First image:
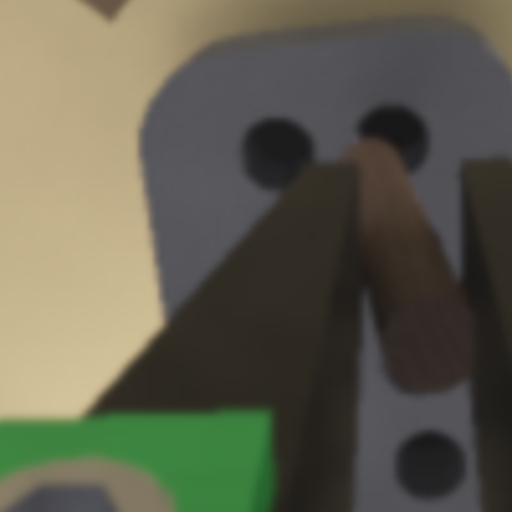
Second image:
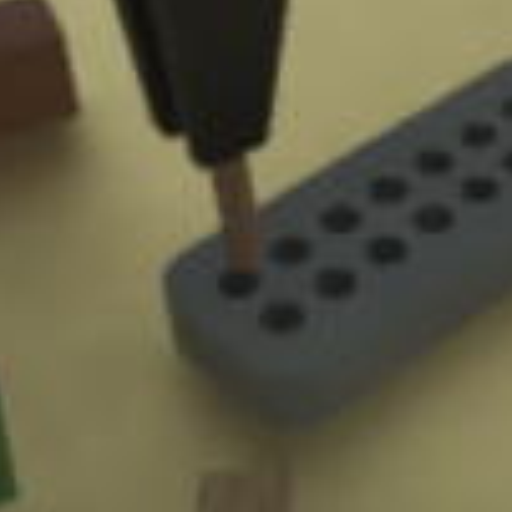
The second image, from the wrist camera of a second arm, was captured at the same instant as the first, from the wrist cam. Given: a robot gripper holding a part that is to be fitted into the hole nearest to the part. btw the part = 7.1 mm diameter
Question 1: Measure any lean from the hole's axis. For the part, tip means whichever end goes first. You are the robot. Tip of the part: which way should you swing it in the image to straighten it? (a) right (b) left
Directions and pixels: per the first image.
a
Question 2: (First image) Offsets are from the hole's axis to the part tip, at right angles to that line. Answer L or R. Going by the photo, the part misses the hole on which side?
L
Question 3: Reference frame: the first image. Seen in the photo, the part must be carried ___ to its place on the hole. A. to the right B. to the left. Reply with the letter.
A
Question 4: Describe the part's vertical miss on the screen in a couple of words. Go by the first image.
Too far down
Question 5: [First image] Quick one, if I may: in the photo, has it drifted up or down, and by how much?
Down, 1.6 mm
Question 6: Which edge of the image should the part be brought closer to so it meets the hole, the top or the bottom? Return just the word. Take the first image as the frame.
top
